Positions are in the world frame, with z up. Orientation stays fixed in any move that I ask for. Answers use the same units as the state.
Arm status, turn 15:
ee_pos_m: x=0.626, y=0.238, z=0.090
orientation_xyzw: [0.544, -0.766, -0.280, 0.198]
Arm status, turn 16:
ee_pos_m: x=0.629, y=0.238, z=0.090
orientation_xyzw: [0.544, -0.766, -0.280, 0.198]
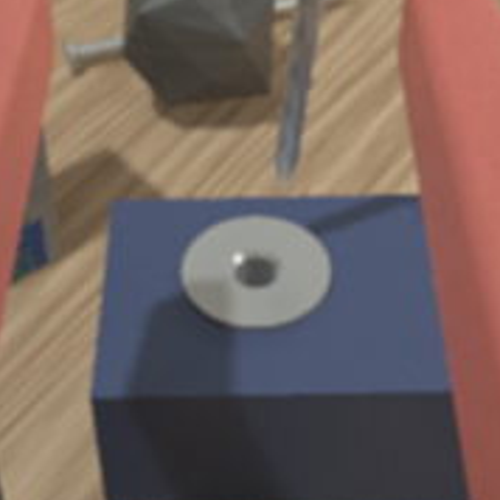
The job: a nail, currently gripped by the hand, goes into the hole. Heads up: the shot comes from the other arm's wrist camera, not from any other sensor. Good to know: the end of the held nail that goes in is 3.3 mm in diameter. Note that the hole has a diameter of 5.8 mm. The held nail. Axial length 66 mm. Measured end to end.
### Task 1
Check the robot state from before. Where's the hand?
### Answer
x=0.629, y=0.238, z=0.090
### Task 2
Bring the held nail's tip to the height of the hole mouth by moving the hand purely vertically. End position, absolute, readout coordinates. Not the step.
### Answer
x=0.629, y=0.238, z=0.081
